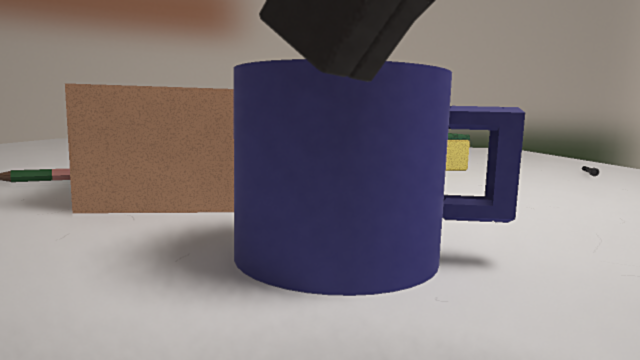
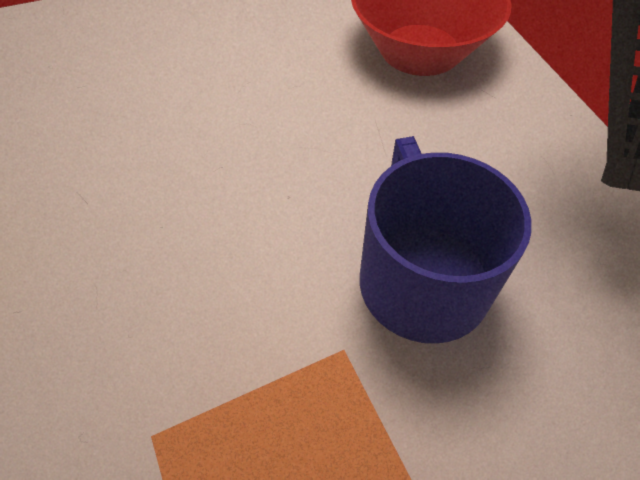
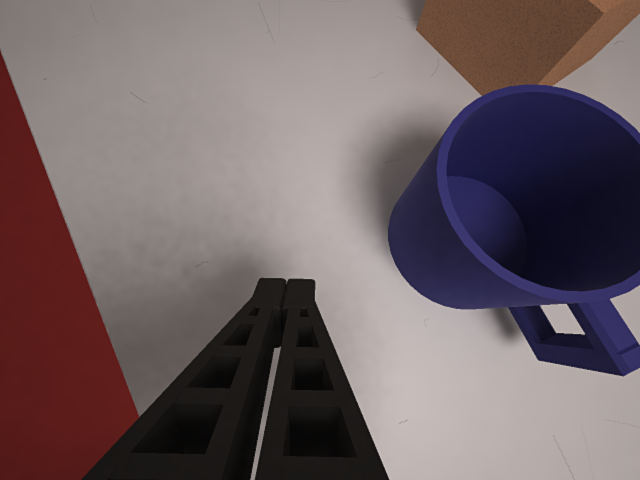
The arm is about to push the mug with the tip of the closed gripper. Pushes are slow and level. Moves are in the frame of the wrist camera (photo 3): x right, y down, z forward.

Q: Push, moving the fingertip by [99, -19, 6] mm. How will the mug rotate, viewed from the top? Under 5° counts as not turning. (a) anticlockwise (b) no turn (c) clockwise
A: a
